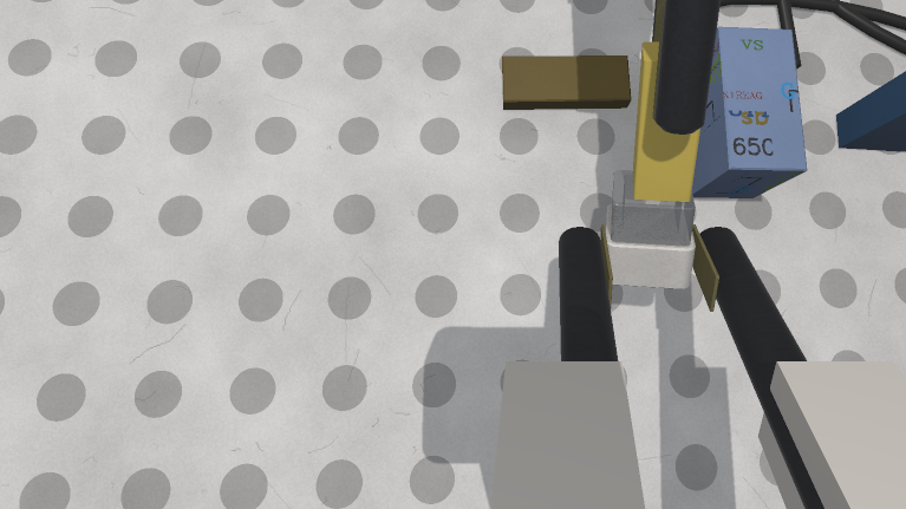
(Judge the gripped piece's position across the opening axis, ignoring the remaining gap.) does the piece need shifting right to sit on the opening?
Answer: no
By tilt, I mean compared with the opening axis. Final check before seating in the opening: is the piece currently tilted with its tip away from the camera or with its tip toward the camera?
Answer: It is tilted with its tip 3.9° away from the camera.
